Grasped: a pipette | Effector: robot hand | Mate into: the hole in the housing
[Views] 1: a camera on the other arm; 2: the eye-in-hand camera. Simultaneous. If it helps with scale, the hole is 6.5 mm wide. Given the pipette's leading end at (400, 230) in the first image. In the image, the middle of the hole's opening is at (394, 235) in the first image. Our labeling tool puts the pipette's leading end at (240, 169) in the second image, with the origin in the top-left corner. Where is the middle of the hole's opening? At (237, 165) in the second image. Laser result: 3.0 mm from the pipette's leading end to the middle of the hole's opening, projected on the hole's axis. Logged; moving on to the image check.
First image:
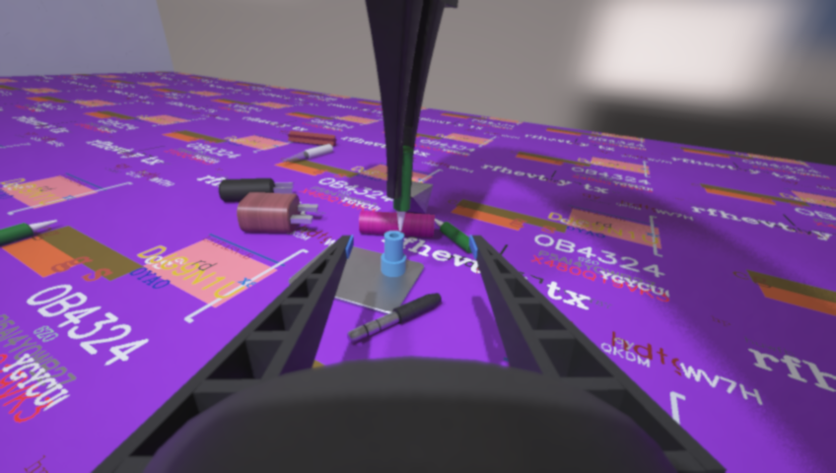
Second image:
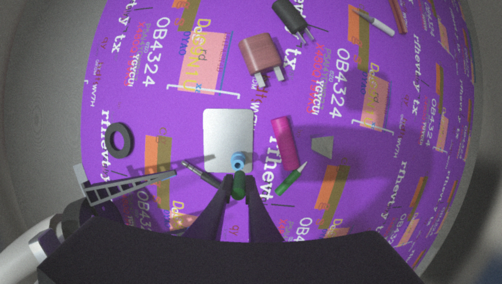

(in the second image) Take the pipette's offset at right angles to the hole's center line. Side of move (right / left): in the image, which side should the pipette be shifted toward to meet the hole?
Left
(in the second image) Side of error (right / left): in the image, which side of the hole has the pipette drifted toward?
Right
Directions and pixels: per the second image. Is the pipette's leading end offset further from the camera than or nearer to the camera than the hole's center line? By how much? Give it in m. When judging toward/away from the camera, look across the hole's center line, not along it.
0.0029 m further
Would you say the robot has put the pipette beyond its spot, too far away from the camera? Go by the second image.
Yes
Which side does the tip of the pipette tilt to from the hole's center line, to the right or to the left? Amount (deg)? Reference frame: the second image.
1° right
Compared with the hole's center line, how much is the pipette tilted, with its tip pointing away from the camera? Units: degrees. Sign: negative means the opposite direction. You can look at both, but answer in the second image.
-1
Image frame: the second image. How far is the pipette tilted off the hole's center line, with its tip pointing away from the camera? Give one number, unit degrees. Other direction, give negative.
-1
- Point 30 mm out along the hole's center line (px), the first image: (395, 192)
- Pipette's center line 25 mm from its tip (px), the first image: (402, 195)
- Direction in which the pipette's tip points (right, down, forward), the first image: [-0.07, 0.86, 0.51]
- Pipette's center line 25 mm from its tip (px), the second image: (239, 179)
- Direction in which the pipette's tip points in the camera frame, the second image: [-0.02, -0.20, 0.98]
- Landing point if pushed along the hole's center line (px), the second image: (240, 168)
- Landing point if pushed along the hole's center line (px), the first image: (400, 234)
